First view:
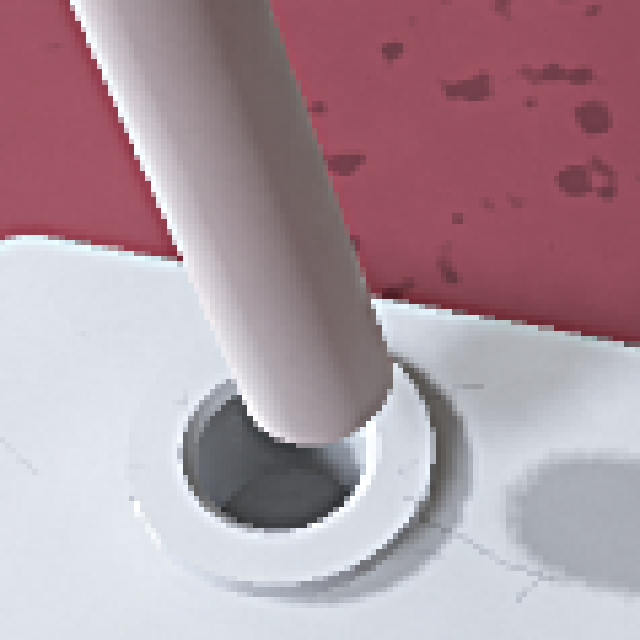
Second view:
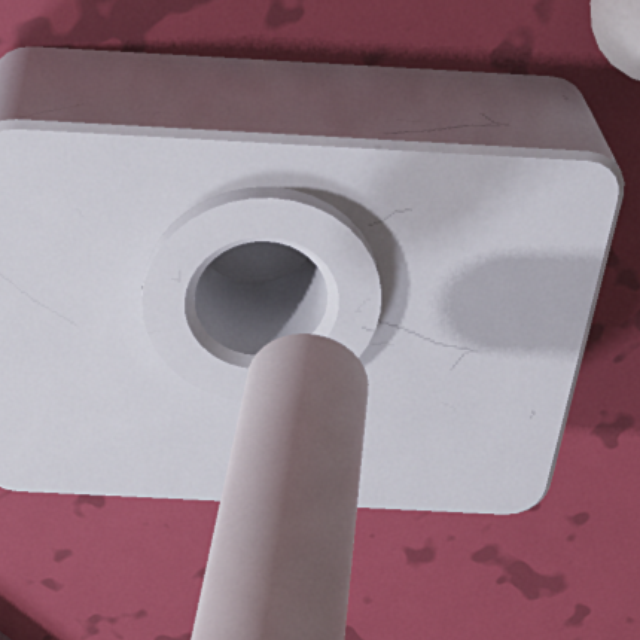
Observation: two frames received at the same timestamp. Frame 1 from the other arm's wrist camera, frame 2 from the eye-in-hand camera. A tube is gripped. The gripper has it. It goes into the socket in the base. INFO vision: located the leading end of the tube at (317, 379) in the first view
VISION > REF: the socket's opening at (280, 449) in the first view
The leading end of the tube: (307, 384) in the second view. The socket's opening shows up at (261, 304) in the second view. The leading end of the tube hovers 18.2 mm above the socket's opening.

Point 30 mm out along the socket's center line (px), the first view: (261, 304)
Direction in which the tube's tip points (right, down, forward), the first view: [0.13, 0.49, 0.86]
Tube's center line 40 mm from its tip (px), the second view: (275, 590)
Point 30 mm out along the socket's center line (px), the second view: (270, 431)
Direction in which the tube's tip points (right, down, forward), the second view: [0.15, -0.58, 0.80]
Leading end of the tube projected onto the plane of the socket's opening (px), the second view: (299, 311)
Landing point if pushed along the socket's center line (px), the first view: (326, 463)
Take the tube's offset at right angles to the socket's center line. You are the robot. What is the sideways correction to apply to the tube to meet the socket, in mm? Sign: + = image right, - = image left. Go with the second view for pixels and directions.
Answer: -5.2 mm
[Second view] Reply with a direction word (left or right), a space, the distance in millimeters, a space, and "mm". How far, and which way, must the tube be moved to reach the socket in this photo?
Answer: left 5.2 mm
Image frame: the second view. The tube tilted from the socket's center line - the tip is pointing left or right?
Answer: Right
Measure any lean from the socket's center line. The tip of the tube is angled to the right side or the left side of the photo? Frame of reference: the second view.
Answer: It is angled to the right side.
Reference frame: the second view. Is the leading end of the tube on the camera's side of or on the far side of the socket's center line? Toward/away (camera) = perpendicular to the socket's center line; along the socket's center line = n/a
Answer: Far side
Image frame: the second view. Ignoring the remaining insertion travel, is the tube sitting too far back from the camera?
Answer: Yes.
